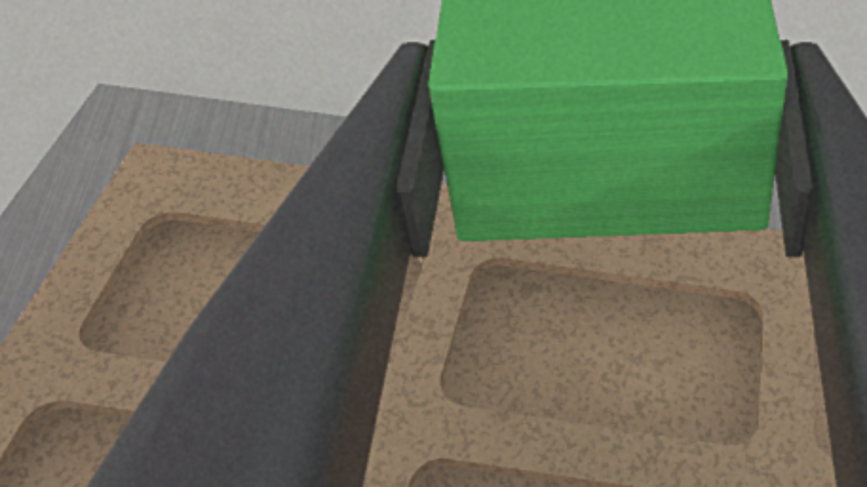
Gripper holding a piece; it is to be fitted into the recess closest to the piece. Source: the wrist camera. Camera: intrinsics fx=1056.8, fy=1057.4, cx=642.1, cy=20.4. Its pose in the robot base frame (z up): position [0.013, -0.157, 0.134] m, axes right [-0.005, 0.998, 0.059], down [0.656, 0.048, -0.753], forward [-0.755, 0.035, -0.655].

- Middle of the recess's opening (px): [607, 345]
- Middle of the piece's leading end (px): [611, 180]
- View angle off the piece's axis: 41°
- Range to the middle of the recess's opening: 15.8 cm
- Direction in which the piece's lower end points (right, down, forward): [0.00, 0.76, 0.65]
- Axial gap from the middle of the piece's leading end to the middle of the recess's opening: 30.2 mm
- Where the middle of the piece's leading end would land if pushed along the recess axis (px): [603, 314]
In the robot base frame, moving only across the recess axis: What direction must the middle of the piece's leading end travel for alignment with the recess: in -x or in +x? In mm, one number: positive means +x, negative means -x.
5.0
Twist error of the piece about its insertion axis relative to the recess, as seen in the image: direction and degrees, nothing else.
counterclockwise 10°
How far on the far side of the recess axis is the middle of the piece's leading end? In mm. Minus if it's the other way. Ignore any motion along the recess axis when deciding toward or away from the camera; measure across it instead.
5.0
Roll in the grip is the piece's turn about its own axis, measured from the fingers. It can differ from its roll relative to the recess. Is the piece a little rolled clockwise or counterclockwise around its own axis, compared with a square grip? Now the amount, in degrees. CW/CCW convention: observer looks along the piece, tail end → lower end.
Counterclockwise, 3°
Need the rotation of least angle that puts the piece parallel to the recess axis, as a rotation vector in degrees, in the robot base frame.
[-3, 0, 0]
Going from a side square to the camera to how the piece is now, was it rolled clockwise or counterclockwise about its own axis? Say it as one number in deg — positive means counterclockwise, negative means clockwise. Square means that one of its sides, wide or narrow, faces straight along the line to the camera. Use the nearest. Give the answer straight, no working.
0
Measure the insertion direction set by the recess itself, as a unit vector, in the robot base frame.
[0.00, 0.00, -1.00]
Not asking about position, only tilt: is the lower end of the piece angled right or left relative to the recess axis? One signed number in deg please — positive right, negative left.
3
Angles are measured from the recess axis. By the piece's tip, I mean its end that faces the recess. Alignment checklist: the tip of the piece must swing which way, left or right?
left
